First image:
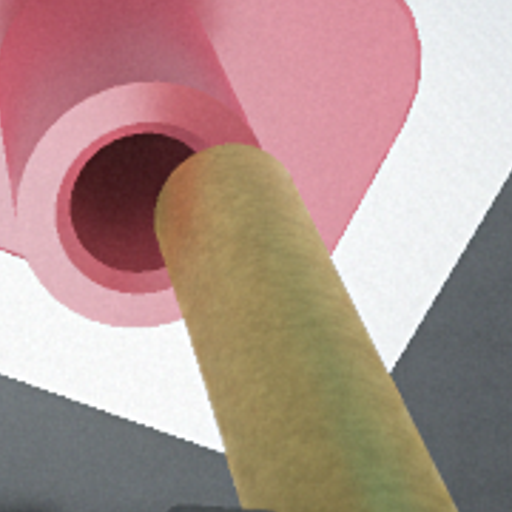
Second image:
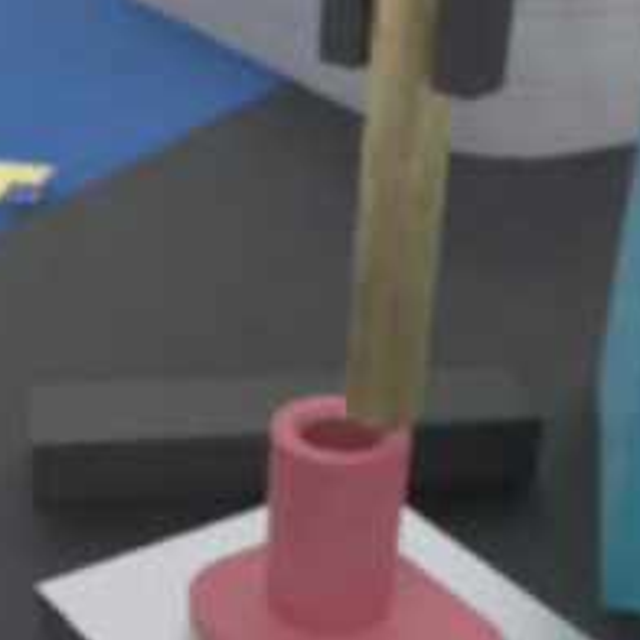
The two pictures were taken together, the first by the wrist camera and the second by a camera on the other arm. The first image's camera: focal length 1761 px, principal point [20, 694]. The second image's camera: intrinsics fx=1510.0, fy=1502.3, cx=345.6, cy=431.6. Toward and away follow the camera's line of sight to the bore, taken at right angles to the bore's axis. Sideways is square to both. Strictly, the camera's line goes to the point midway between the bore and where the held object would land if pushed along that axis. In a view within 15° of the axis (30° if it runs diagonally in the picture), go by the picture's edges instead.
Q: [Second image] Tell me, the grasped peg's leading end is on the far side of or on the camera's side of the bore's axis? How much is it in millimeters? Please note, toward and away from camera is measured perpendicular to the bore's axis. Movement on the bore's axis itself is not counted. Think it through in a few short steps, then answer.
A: The second image: tip at [381, 420], bore at [341, 428]
The first image: tip at [222, 205], bore at [144, 210]
Let g be the gap along the axis, d the offset away from the second image's camera, and s the offset to the right in the second image
s ≈ 5.0 mm
In the second image it looks 1.5 mm out along the axis: 0.87 g + 0.49 d - 0.01 s = 1.5
In the first image it looks 1.4 mm out along the axis: 0.4 g - 0.91 d - 0.12 s = 1.4
Solving: g = 2.4 mm, d = -1.1 mm
So: 1.1 mm to the camera's side
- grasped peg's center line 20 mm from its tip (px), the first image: [276, 338]
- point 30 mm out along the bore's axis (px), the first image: [209, 422]
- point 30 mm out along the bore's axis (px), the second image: [357, 208]
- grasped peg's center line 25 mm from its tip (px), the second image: [397, 236]
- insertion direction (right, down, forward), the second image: [-0.07, 0.87, 0.49]
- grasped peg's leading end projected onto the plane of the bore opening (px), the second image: [379, 436]
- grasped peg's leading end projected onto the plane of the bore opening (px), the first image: [217, 192]
